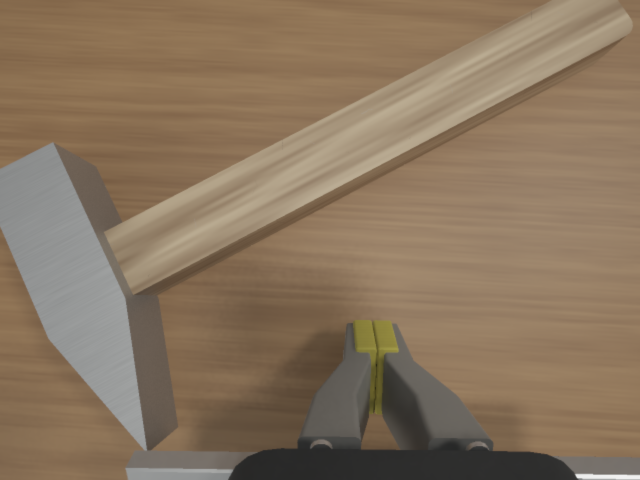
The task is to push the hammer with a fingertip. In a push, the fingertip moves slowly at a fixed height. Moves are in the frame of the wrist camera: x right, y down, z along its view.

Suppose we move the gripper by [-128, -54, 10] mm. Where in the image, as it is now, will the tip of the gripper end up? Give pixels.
[42, 207]

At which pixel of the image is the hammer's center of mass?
[122, 257]

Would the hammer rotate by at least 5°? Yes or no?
Yes

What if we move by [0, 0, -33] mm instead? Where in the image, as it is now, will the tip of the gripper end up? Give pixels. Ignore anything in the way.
[384, 382]
